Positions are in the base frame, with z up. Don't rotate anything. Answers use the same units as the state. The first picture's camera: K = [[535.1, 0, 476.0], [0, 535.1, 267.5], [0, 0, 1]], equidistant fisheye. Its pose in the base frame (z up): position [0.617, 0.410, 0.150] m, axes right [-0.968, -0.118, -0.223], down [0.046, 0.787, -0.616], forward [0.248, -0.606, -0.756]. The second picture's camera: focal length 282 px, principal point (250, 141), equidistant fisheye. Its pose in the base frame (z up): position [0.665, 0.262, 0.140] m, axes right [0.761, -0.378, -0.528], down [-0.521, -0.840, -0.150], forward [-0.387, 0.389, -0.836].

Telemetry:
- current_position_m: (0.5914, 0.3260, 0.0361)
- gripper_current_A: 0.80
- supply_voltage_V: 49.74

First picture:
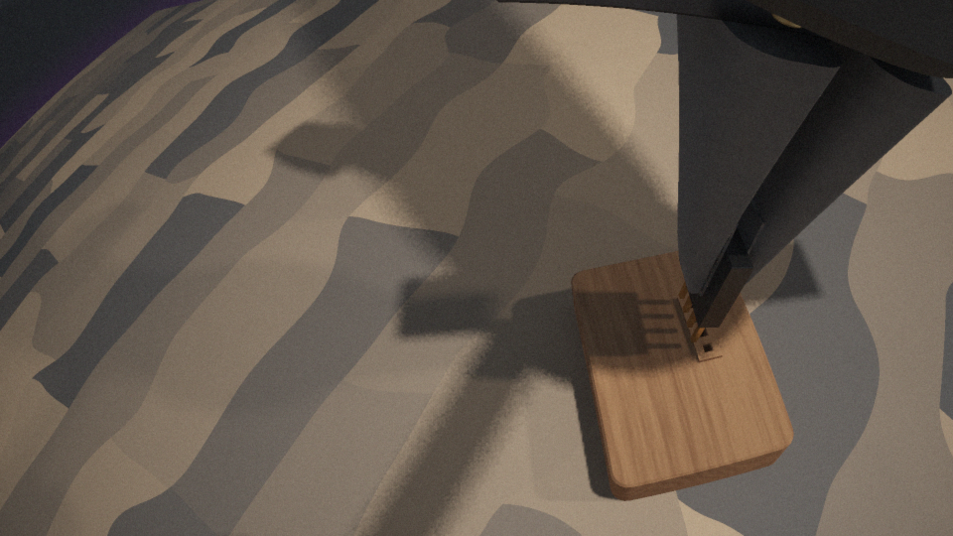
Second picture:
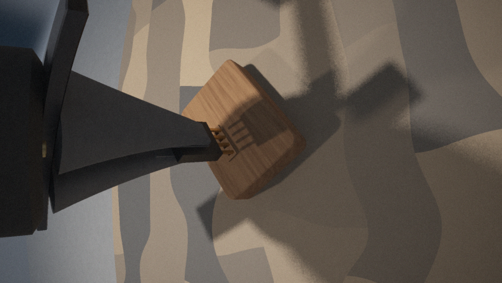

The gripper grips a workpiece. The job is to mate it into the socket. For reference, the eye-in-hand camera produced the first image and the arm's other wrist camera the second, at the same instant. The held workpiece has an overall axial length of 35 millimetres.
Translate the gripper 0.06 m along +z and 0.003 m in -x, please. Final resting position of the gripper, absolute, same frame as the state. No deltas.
(0.5884, 0.3260, 0.0961)
